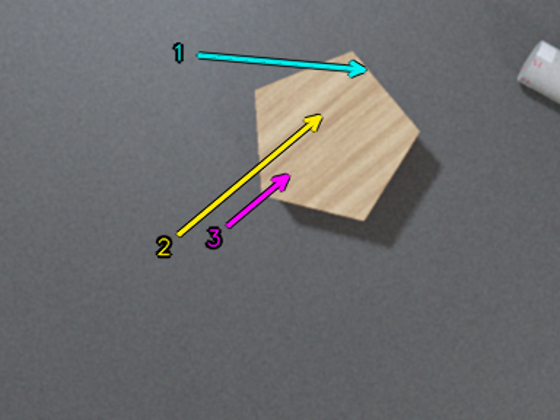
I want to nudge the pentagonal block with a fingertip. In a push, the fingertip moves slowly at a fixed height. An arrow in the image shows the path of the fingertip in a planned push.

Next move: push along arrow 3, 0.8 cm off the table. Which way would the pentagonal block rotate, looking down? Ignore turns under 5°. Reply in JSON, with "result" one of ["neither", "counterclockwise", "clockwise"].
{"result": "neither"}
